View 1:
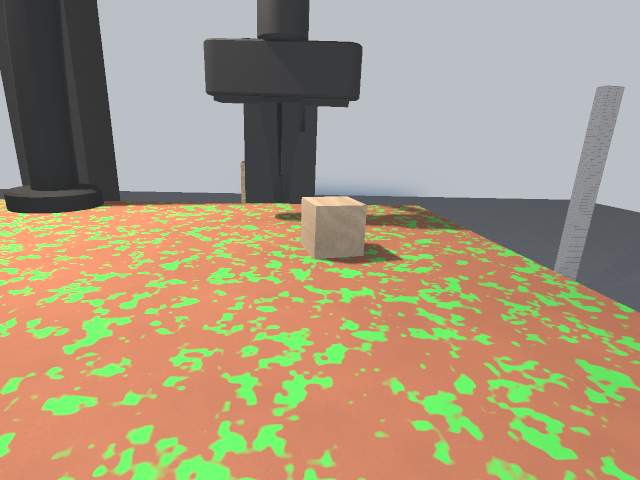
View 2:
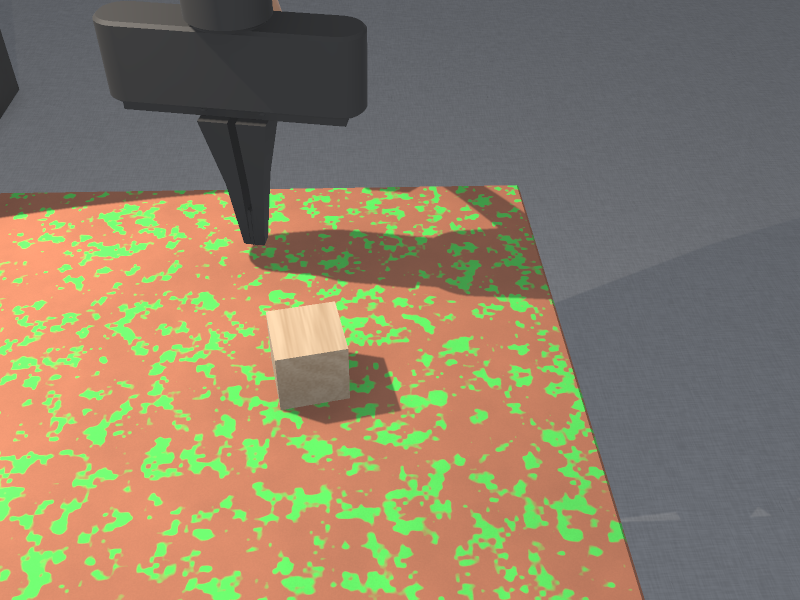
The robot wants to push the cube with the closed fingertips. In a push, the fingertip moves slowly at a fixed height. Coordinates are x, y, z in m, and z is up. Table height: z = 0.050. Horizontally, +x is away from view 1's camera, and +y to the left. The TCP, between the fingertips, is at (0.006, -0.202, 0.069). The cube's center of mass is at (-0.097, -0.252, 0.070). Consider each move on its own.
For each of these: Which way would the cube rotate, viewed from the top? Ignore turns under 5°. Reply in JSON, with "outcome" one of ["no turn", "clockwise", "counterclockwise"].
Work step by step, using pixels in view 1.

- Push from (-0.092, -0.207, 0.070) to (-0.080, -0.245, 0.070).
Center of mass: (331, 225)
Path: (276, 222) to (322, 220)
Looking along the push, its line passes 0.018 m left of the center of mass.
Pushing on the left turns it clockwise.
Answer: {"outcome": "clockwise"}

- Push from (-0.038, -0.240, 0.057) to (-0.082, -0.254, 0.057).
Center of mass: (331, 225)
Path: (316, 223) to (333, 236)
Looking along the push, its line passes 0.007 m left of the center of mass.
Pushing on the left turns it clockwise.
Answer: {"outcome": "clockwise"}

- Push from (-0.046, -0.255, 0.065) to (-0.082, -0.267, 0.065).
Center of mass: (331, 225)
Path: (333, 218) to (348, 227)
Looking along the push, its line passes 0.019 m left of the center of mass.
Pushing on the left turns it clockwise.
Answer: {"outcome": "clockwise"}

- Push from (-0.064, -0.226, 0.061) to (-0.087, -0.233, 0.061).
Center of mass: (331, 225)
Path: (300, 225) to (308, 232)
Looking along the push, its line passes 0.015 m right of the center of mass.
Pushing on the right turns it counterclockwise.
Answer: {"outcome": "counterclockwise"}

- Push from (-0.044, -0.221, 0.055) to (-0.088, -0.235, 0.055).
Center of mass: (331, 225)
Path: (296, 226) to (310, 239)
Looking along the push, its line passes 0.014 m right of the center of mass.
Pushing on the right turns it counterclockwise.
Answer: {"outcome": "counterclockwise"}

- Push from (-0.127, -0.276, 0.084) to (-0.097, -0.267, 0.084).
Center of mass: (331, 225)
Path: (368, 218) to (351, 209)
Looking along the push, its line passes 0.014 m right of the center of mass.
Pushing on the right turns it counterclockwise.
Answer: {"outcome": "counterclockwise"}
